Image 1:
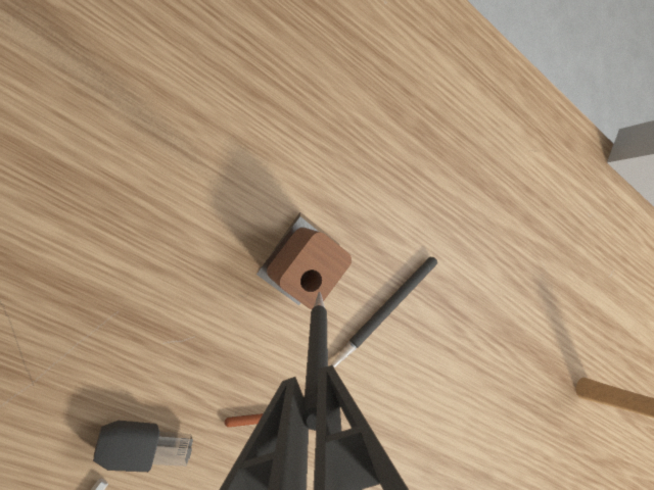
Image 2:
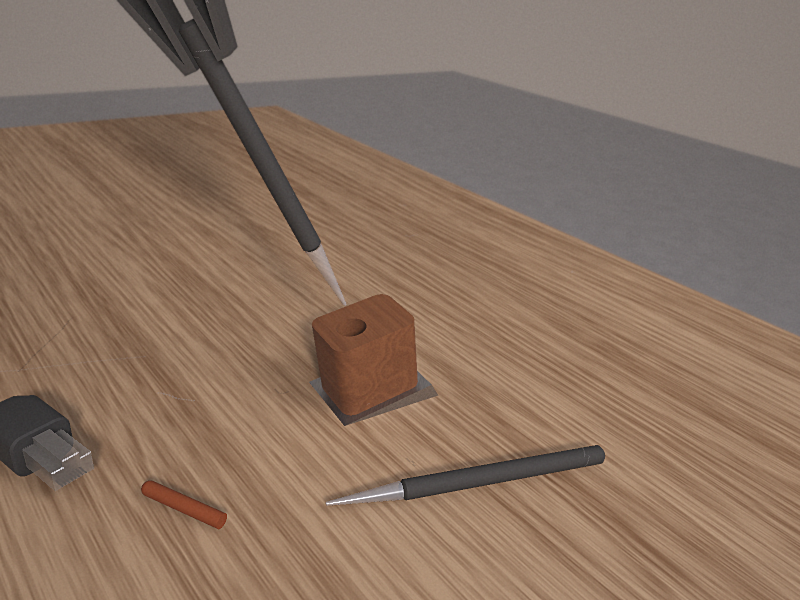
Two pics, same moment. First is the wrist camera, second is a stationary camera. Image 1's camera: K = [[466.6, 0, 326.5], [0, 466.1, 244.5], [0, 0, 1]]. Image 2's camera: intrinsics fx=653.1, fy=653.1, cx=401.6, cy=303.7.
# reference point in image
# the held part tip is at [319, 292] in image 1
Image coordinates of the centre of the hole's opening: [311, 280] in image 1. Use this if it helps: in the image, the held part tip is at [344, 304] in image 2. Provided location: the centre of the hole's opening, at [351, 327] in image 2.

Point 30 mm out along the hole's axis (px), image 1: [334, 295]
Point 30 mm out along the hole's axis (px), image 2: [341, 249]
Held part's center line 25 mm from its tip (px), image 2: [309, 241]
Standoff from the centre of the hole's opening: 11.2 mm
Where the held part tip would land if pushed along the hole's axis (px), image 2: [348, 332]
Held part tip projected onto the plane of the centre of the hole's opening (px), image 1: [311, 287]
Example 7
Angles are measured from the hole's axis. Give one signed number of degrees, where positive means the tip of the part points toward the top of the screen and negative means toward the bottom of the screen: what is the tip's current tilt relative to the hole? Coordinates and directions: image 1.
6
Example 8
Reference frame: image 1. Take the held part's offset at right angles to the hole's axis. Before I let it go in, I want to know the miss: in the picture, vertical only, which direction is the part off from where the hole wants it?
Down
